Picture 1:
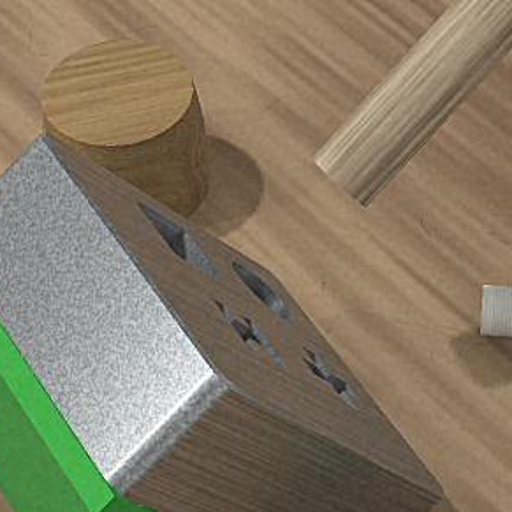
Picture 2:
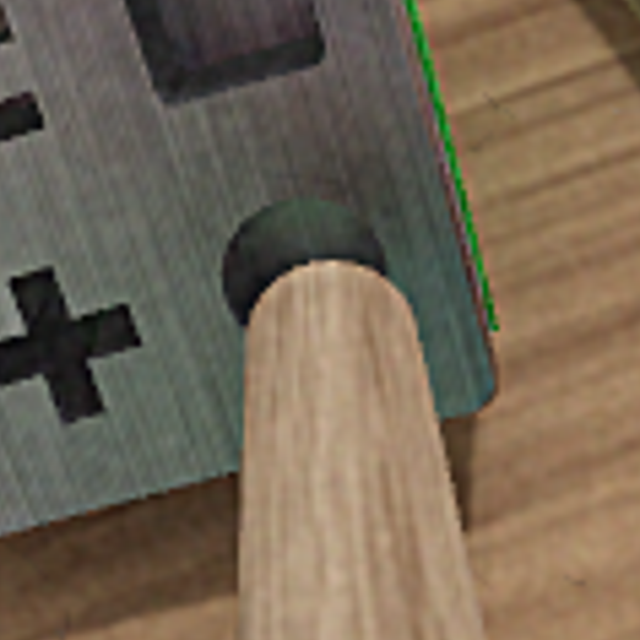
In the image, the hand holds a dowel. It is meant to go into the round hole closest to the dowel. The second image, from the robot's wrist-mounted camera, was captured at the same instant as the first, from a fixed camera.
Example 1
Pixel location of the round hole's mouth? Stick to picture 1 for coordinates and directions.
[262, 291]
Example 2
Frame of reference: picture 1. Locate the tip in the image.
[339, 182]
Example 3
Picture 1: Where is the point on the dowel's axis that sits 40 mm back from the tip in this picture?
[485, 22]
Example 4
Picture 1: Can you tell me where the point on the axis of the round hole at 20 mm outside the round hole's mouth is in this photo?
[335, 216]
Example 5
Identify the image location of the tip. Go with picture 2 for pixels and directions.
[331, 341]
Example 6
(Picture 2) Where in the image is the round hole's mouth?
[304, 277]
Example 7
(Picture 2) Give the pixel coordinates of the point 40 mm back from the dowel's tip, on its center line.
[353, 572]
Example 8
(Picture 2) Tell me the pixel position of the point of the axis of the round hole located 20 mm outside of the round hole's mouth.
[296, 350]
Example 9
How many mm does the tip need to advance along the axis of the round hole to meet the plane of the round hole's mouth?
24.8 mm
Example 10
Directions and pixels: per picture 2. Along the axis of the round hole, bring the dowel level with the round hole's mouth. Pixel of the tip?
[337, 251]
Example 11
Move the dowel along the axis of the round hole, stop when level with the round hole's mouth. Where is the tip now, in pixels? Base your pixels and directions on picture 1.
[248, 276]
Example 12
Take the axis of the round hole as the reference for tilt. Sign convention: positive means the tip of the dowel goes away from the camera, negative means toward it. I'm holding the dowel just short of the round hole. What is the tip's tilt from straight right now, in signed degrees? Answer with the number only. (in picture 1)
-2
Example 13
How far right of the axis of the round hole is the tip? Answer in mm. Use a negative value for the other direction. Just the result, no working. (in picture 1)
-3.9
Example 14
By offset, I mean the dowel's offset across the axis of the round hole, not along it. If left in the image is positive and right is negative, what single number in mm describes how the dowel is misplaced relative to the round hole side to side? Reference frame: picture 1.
+3.9 mm
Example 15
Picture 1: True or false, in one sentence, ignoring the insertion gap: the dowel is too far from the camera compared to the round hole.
True, it is too far from the camera.
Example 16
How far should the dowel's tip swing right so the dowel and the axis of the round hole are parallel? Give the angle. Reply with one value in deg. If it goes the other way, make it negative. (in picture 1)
-2
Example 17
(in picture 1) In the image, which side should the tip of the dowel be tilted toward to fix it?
Left
